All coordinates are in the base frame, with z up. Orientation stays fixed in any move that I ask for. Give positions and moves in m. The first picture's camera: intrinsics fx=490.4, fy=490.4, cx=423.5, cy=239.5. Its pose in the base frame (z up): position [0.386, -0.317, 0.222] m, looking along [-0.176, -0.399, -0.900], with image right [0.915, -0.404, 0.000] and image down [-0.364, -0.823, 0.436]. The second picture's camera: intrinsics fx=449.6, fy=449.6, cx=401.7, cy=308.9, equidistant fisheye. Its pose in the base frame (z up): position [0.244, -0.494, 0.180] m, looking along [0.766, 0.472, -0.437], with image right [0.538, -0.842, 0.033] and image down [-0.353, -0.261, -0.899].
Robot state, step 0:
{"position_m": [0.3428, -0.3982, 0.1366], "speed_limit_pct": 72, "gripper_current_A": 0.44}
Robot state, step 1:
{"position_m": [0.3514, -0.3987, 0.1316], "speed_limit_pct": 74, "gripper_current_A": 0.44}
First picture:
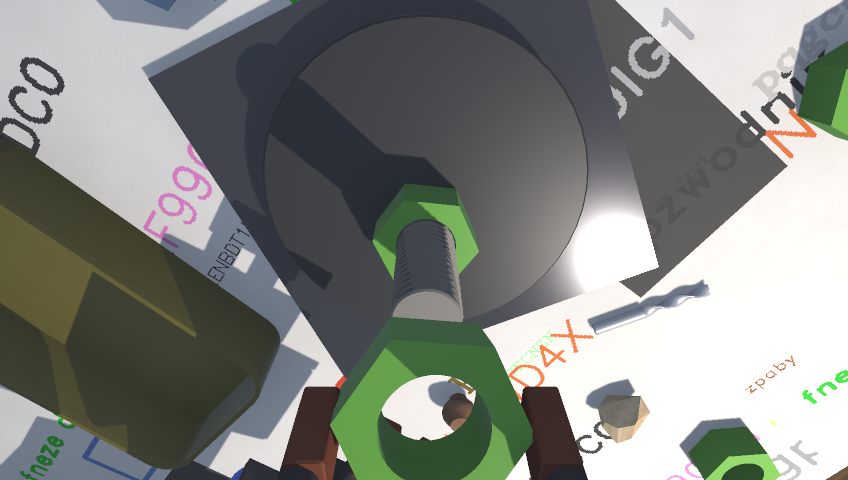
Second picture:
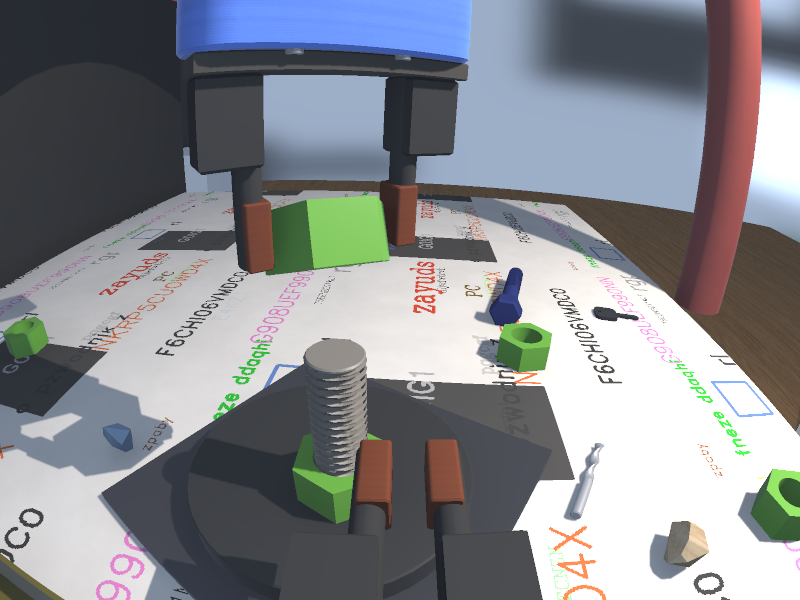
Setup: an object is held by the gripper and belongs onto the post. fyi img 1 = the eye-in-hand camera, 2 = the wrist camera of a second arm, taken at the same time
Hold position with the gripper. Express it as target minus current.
[0.0000, 0.0000, 0.0000]

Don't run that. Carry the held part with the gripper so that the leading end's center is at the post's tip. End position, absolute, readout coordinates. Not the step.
[0.3510, -0.3996, 0.0985]
